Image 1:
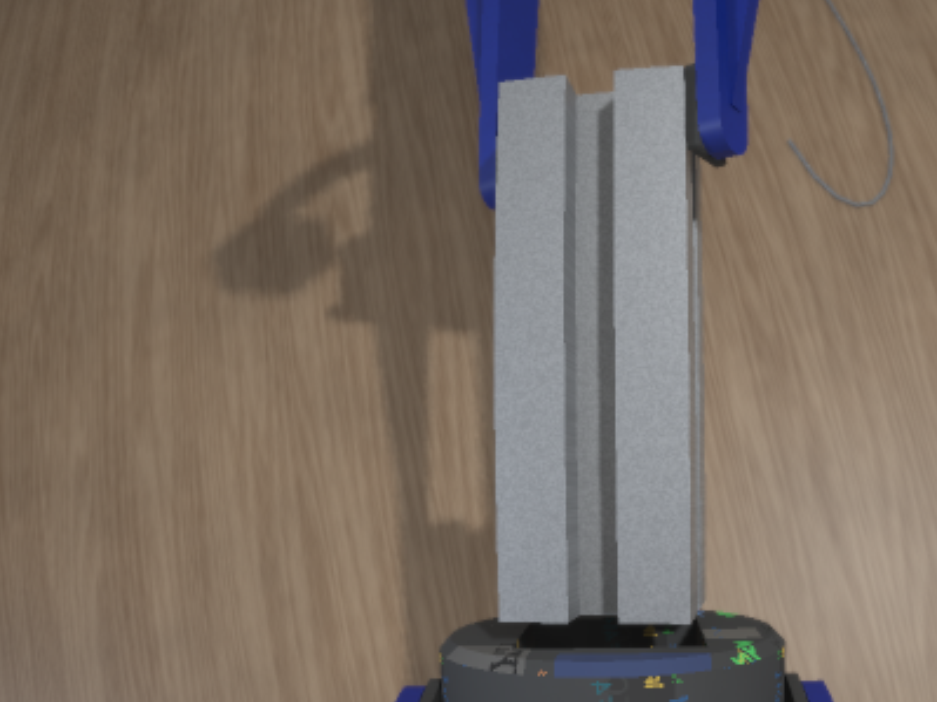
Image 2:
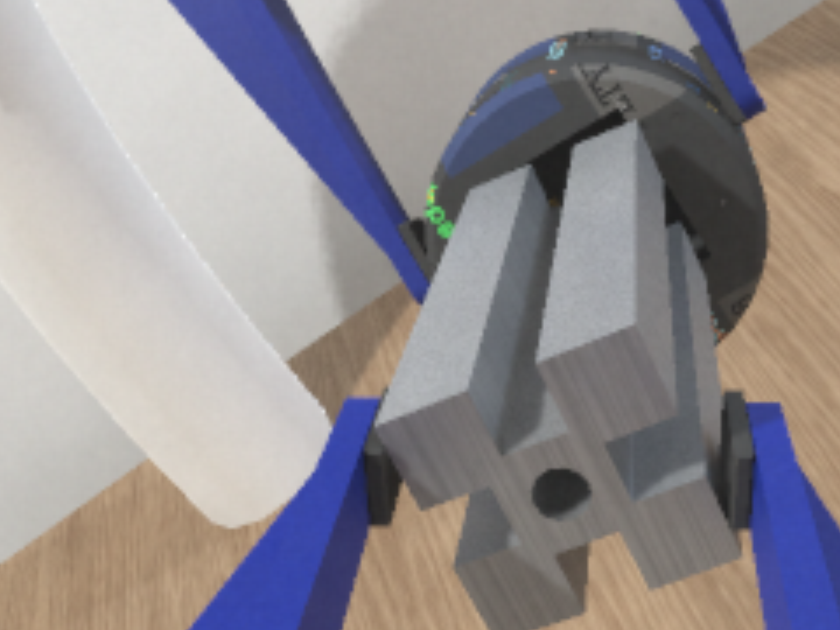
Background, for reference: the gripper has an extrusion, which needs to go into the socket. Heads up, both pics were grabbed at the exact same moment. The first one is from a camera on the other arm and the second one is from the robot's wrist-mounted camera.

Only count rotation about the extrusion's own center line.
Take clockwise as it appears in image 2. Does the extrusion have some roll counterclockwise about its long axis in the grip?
yes
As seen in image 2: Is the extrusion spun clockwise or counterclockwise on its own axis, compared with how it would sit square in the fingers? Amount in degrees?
24° counterclockwise
